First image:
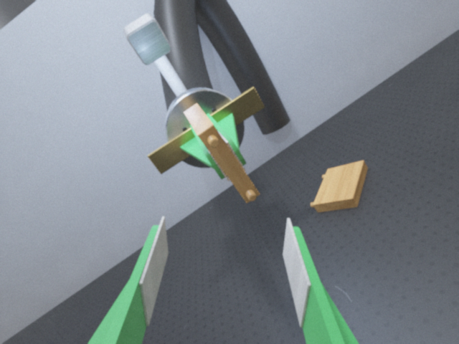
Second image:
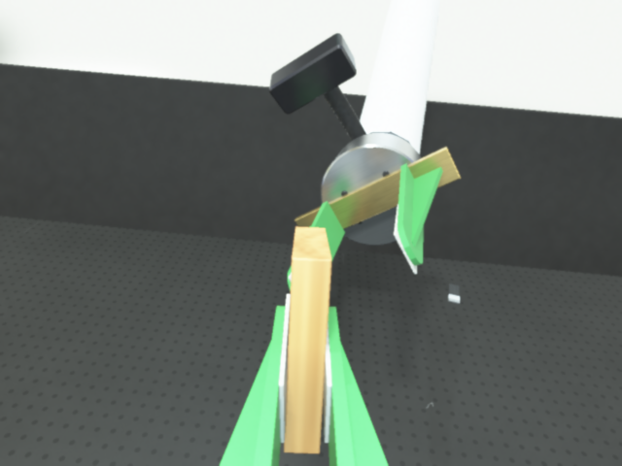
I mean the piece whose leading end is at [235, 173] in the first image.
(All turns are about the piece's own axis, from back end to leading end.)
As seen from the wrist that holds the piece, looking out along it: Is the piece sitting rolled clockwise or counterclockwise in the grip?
Clockwise
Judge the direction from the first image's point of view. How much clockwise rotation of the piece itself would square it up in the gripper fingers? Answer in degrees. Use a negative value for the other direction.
+2
